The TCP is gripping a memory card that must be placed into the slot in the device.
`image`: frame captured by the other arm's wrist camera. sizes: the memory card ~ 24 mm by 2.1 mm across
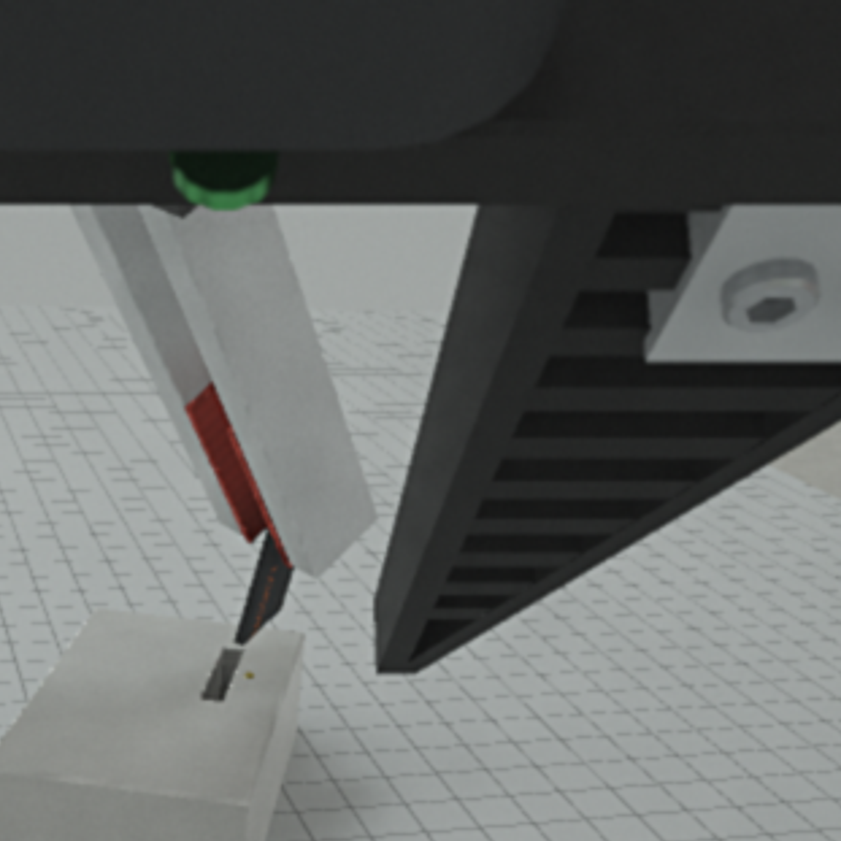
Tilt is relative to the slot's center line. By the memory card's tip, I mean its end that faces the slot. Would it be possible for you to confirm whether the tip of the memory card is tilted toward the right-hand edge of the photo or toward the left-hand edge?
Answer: It is tilted toward the left-hand edge.
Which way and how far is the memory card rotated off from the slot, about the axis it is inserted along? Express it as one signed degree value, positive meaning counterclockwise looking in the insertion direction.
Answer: -10°
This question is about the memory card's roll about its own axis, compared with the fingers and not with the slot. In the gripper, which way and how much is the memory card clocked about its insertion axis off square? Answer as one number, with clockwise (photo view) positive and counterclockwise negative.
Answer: -27°
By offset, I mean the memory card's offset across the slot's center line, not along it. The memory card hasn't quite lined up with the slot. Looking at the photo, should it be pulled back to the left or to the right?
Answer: It should be pulled back to the left.
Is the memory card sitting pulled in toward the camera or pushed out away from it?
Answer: Pushed out away from the camera, 2.9 mm.
